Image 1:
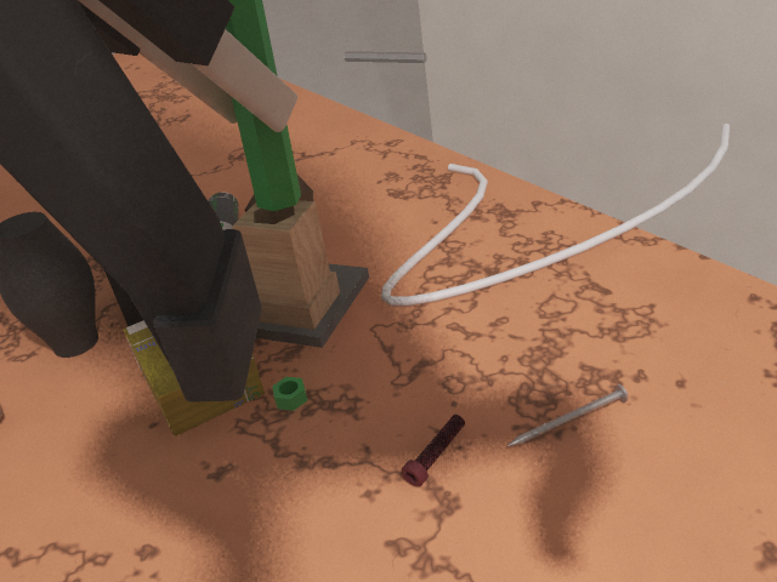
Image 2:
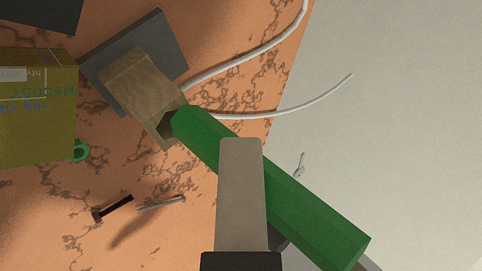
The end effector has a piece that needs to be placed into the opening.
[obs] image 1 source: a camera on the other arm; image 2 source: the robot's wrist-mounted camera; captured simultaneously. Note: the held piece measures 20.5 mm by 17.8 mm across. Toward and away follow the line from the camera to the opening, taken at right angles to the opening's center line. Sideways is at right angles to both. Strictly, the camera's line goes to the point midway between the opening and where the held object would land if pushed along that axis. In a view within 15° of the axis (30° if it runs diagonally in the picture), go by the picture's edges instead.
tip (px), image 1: (279, 201)
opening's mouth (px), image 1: (273, 213)
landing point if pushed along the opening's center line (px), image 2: (182, 117)
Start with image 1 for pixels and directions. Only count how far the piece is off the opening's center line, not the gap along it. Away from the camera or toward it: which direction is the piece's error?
Away from the camera.
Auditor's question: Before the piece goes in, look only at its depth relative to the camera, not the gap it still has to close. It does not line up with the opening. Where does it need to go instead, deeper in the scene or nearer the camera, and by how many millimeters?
Nearer the camera, 5.1 mm
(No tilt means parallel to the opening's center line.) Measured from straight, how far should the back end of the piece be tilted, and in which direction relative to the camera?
4°, toward the camera
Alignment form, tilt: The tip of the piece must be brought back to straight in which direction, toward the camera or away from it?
The tip must be brought back 4° away from the camera.
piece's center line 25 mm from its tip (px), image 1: (267, 148)
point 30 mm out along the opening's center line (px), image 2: (205, 158)
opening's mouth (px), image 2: (173, 124)
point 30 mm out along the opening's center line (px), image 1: (258, 150)
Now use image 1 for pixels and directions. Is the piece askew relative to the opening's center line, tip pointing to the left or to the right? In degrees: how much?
1° left
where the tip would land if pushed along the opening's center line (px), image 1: (280, 206)
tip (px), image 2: (185, 119)
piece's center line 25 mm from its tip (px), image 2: (215, 144)
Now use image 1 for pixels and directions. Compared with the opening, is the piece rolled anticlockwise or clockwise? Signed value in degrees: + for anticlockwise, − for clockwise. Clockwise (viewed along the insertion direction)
-15
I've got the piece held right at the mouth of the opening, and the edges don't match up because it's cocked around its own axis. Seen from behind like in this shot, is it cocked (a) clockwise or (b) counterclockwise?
a
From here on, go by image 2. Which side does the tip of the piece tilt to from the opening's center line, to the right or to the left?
left
